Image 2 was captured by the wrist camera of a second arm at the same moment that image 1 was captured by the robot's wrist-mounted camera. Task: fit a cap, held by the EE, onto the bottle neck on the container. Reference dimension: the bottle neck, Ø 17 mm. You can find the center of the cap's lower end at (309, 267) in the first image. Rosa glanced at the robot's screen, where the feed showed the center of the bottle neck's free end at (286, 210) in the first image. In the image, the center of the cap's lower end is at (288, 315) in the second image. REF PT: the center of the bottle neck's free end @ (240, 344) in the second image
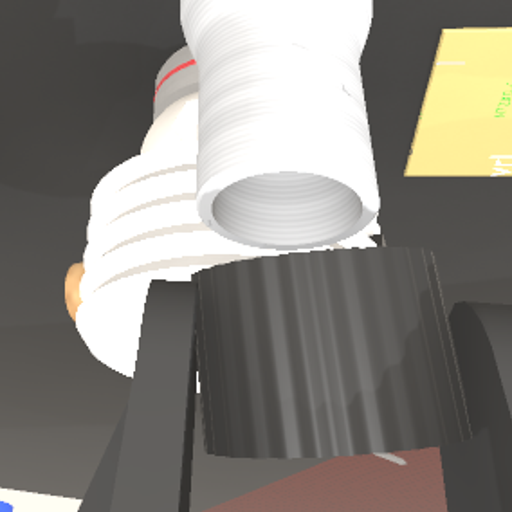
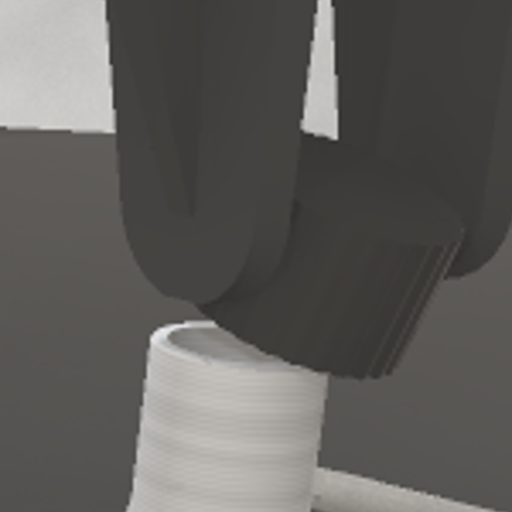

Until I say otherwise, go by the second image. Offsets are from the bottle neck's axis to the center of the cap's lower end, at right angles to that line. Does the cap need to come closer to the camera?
No.
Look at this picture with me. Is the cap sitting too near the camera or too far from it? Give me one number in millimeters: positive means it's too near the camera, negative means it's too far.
+1.3 mm
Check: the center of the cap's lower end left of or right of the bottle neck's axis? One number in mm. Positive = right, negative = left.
4.0
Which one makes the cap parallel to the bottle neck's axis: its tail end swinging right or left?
left
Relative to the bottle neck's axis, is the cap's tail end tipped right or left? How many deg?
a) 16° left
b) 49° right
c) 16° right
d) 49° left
c
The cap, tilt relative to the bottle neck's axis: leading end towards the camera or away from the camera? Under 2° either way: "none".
away
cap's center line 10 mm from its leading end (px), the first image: (326, 385)
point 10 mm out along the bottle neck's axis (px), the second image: (253, 243)
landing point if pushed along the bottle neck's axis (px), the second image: (283, 353)
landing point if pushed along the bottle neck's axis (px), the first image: (306, 230)
